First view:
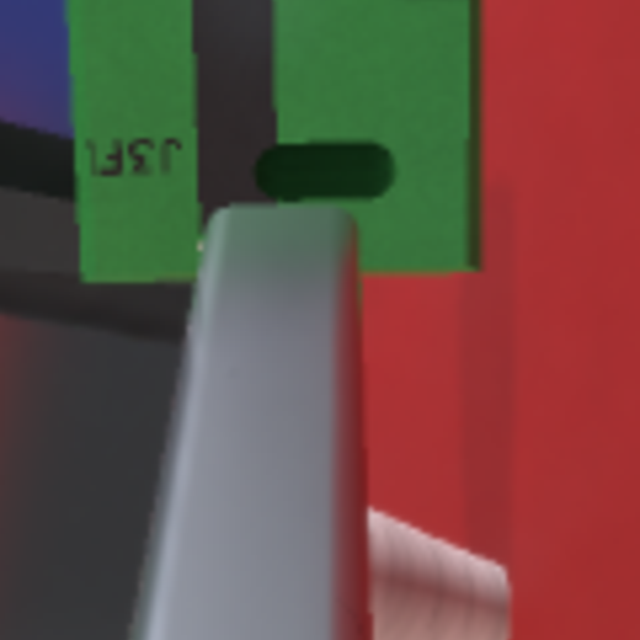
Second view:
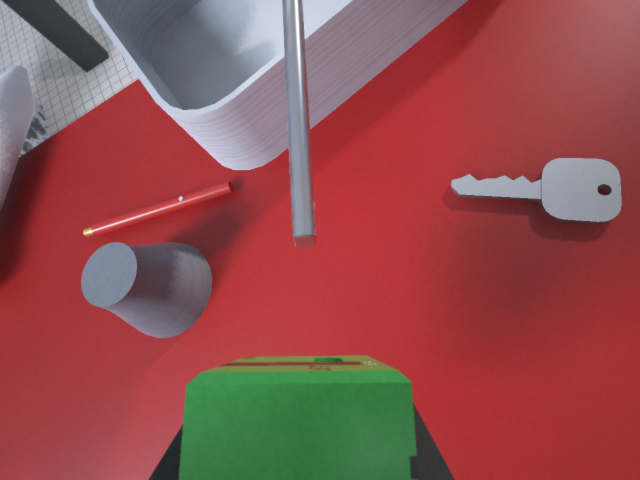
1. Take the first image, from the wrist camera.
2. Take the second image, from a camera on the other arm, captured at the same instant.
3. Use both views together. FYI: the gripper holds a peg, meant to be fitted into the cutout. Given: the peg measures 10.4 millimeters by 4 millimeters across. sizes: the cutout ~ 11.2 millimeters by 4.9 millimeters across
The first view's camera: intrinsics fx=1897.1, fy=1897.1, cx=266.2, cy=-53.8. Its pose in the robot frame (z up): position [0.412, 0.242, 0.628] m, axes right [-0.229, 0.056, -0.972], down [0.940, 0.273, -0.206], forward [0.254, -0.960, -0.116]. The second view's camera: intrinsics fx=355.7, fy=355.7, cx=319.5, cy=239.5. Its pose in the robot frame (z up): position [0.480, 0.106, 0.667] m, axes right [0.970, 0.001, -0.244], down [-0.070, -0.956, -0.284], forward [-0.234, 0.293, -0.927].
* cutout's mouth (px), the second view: (328, 359)
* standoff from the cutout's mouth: 20 mm
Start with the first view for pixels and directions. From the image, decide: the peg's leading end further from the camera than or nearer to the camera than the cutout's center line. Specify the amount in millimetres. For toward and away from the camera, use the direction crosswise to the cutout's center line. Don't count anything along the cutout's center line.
nearer, 4 mm
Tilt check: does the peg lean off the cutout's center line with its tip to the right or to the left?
right
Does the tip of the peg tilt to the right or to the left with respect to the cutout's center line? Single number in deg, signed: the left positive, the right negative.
-3
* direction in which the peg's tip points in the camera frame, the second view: [0.06, 0.98, -0.20]
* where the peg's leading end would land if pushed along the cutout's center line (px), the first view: (277, 125)
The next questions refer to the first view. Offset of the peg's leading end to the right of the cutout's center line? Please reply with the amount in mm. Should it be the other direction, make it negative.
-3
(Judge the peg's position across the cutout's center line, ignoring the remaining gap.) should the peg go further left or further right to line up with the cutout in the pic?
further right
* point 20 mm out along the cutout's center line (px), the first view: (337, 282)
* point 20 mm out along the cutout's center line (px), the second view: (326, 248)
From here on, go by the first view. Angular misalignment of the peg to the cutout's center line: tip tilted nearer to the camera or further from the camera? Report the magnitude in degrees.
further, 3 degrees
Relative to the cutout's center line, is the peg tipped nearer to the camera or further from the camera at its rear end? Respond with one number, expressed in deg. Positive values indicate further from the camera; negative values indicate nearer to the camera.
-3
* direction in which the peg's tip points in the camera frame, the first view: [0.04, -0.22, 0.98]
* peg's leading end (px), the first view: (282, 232)
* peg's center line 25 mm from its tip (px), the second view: (298, 116)
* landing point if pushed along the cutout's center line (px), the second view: (304, 361)
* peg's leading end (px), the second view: (305, 242)
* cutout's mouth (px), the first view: (325, 171)
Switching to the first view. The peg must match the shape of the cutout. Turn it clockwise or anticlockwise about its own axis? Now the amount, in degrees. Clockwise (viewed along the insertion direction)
0 degrees
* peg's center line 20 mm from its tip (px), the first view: (272, 360)
